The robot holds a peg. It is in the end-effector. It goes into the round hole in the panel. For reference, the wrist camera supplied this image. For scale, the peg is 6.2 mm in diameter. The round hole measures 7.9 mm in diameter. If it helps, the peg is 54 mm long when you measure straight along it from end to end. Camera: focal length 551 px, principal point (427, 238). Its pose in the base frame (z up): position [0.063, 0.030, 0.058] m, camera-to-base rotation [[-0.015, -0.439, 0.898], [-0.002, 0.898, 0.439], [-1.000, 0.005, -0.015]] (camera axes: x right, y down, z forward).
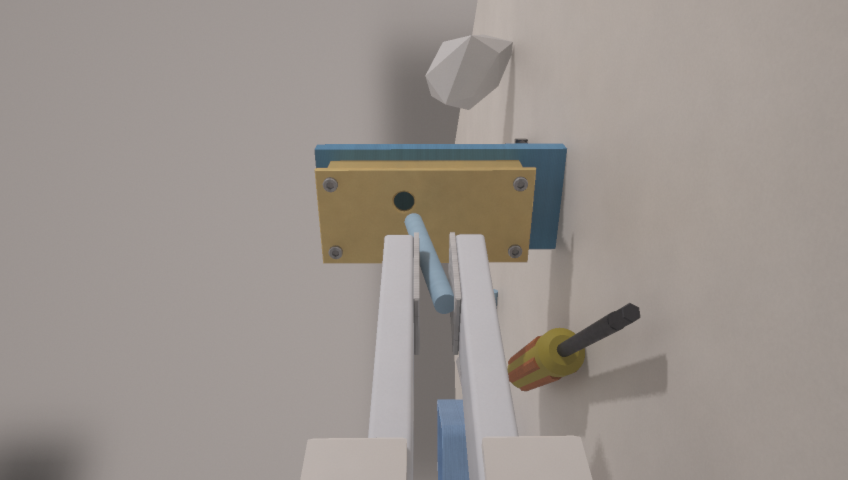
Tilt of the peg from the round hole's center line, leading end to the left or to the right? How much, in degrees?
10° left
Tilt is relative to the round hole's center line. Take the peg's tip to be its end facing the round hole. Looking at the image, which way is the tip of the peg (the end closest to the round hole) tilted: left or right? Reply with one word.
left
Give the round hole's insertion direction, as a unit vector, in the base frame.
[1.00, 0.00, 0.00]
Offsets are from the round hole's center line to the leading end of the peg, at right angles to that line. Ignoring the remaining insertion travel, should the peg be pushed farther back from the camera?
No.
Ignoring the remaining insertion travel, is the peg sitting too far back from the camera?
Yes.
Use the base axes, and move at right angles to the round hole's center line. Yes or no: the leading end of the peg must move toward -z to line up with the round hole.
no
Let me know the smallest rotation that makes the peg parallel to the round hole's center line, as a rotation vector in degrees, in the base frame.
[0, 10, 1]
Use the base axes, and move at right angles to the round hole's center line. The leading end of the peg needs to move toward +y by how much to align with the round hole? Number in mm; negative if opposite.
-2.4
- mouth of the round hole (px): (404, 202)
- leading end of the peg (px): (413, 221)
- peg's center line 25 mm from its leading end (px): (426, 254)
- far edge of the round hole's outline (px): (403, 211)
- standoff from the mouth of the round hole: 11.9 mm
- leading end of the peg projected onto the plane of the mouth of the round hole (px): (413, 208)
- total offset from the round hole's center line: 4.3 mm
